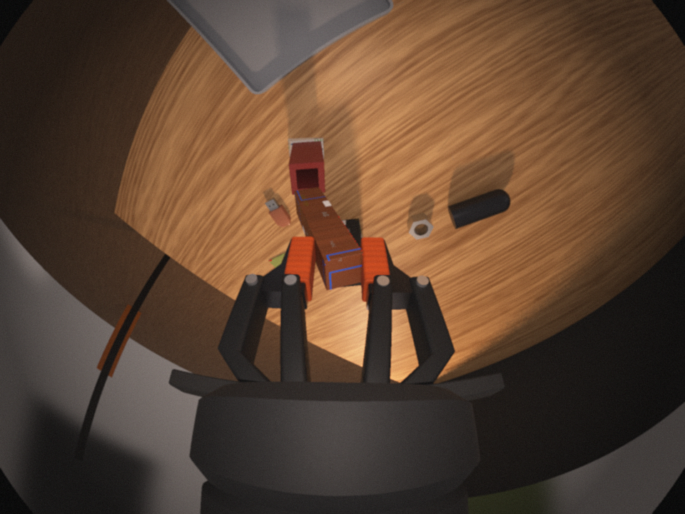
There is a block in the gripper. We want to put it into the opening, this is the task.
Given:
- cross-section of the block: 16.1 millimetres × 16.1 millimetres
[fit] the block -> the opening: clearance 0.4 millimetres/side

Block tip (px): [307, 200]
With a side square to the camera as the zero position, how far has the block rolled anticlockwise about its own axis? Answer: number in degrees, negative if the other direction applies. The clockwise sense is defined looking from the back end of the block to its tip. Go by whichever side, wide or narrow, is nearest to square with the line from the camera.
-19.8
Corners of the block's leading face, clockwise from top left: [294, 190], [318, 187], [320, 209], [296, 213]
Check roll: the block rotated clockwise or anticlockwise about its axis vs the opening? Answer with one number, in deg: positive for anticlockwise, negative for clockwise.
-0.5
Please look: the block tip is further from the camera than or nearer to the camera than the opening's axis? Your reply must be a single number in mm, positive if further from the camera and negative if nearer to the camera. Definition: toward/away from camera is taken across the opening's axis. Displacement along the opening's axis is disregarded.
-0.8
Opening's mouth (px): [307, 178]
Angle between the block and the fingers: 20.1°
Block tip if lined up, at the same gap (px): [307, 201]
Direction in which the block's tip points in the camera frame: [-0.32, -0.58, 0.75]
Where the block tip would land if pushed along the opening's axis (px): [307, 177]
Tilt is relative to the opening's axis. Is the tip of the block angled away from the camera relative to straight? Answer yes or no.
yes
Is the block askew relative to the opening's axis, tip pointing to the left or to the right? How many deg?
11.3° left
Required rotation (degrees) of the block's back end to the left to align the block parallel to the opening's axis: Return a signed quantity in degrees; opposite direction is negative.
11.3
